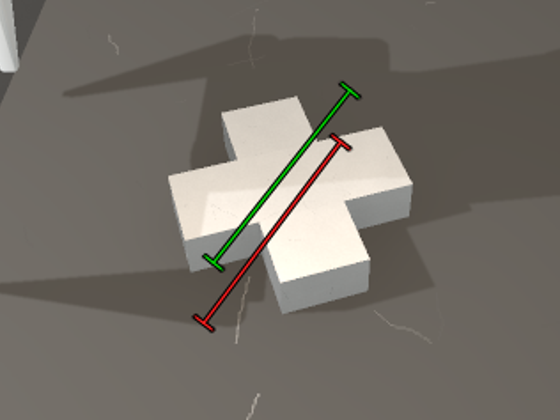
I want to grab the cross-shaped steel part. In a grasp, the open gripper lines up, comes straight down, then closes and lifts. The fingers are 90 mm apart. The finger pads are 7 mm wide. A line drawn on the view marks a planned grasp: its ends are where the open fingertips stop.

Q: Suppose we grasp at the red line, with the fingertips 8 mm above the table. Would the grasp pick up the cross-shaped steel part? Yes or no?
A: Yes
